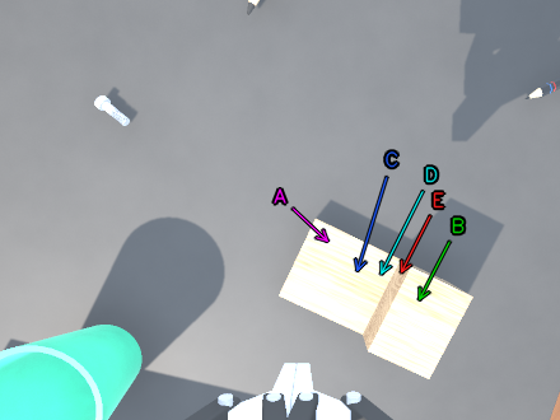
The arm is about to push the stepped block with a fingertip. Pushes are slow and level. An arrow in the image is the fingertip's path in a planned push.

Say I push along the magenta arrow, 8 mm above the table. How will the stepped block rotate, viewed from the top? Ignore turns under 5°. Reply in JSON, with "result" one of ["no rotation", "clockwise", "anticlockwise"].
{"result": "no rotation"}
